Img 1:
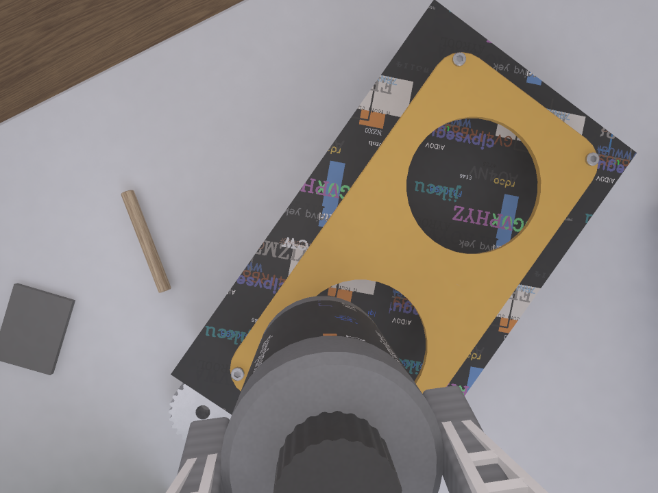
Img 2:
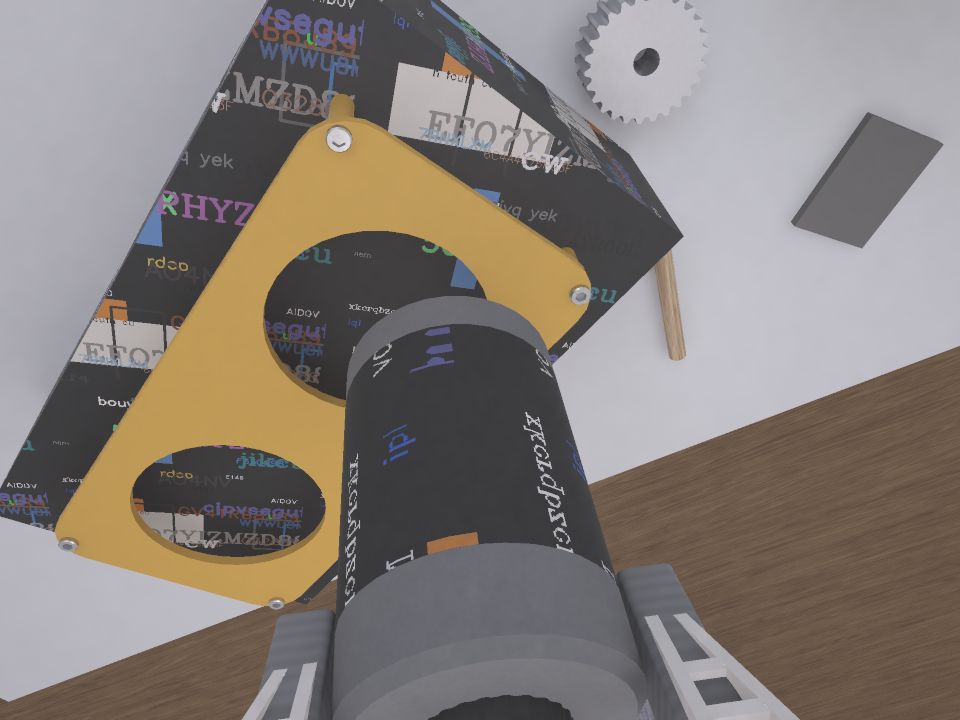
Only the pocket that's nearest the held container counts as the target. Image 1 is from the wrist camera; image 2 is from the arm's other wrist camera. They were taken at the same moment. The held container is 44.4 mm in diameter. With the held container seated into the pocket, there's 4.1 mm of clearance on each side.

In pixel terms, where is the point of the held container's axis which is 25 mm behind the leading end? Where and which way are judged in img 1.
(324, 380)

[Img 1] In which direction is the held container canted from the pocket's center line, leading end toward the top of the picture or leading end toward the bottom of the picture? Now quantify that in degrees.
0°

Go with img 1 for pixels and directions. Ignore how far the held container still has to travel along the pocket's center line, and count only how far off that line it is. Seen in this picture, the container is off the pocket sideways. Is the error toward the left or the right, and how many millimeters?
Toward the left, 15.3 mm

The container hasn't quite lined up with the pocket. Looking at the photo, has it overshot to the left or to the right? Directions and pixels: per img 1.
It has overshot to the left.

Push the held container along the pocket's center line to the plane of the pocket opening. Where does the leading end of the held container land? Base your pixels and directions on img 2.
(444, 330)

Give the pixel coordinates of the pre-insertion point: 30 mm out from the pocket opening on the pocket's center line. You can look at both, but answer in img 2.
(379, 419)

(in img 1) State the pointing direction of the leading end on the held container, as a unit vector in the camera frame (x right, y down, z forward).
[-0.05, -0.05, 1.00]

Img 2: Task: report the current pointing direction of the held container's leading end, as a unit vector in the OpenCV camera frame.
[-0.12, -0.63, 0.76]

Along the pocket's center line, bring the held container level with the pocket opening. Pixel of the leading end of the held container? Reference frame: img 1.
(320, 346)

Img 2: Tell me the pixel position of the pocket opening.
(379, 330)

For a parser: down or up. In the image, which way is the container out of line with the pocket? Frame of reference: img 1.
up

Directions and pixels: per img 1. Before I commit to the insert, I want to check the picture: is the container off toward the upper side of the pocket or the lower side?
It's off toward the upper side in the picture.

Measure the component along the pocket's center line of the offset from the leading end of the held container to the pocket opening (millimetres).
15.8

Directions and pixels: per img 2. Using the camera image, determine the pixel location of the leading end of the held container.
(449, 374)

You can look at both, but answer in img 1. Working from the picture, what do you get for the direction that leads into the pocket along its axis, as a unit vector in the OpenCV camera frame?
[-0.05, -0.05, 1.00]

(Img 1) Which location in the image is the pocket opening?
(360, 347)

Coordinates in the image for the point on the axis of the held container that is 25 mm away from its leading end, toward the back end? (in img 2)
(460, 457)

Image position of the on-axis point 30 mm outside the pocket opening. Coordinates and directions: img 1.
(370, 371)

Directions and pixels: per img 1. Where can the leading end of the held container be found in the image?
(321, 357)

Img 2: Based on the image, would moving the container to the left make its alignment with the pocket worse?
No

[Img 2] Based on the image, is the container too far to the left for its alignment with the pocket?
No
